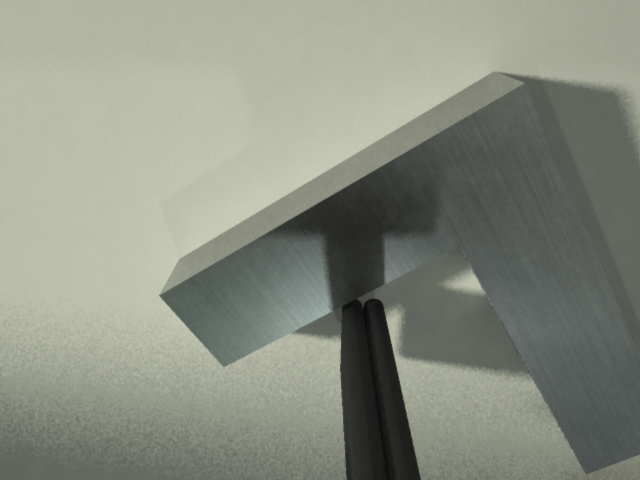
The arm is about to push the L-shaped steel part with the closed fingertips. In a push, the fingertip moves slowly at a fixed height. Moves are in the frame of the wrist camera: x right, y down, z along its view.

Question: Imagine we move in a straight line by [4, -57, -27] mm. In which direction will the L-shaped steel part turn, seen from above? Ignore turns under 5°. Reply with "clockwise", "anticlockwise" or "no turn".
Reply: clockwise
